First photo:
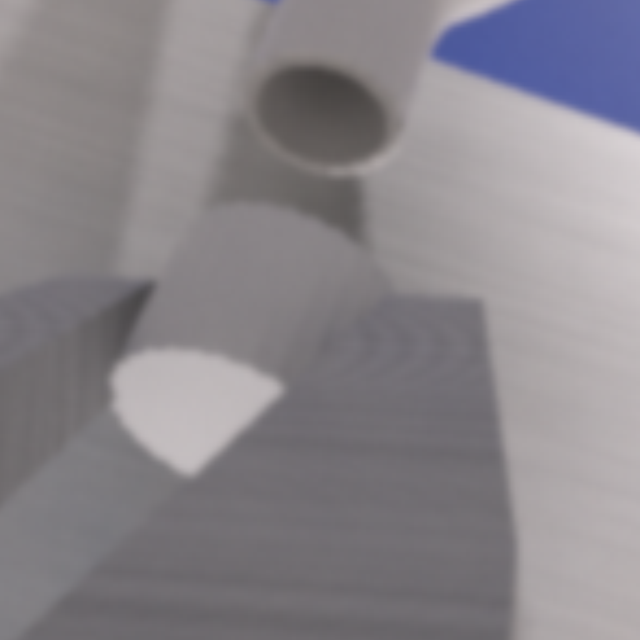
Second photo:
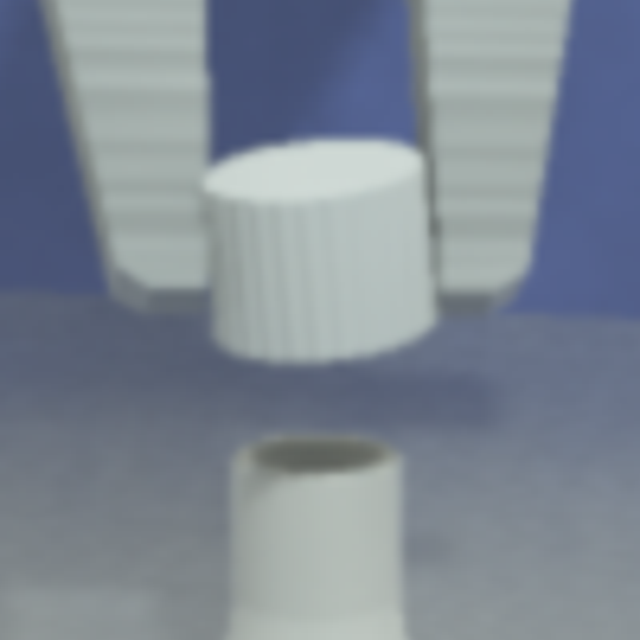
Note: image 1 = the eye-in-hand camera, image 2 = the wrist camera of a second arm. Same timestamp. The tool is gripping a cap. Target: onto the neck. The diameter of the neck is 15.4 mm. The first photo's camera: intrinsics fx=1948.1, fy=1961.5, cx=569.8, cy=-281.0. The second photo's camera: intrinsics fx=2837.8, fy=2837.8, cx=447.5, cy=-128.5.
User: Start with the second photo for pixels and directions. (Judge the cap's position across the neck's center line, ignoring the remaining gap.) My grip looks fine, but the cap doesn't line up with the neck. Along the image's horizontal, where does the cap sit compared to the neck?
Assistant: To the right of it.

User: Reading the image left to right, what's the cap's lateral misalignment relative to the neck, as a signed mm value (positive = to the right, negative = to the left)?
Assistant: +0.9 mm

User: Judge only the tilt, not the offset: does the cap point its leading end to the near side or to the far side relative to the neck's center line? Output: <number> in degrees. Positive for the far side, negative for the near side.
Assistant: 4.9

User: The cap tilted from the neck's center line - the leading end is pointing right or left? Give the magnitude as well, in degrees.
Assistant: right, 5.3°

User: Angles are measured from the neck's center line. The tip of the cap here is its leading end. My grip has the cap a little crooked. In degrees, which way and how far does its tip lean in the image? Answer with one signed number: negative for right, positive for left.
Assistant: -5.3°

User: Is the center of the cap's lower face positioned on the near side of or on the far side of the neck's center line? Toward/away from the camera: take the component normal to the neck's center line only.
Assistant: near side

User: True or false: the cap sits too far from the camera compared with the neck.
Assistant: False
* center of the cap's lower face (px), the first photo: [289, 279]
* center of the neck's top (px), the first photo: [321, 116]
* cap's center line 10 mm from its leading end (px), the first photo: [245, 377]
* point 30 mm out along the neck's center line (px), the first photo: [219, 388]
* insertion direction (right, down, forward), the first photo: [0.16, -0.54, 0.82]
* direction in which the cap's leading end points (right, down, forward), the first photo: [0.26, -0.60, 0.76]
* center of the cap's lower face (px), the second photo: [326, 324]
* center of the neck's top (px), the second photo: [316, 454]
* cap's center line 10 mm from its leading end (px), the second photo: [316, 219]
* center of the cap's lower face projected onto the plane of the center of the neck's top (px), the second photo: [326, 472]
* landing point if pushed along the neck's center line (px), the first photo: [331, 164]
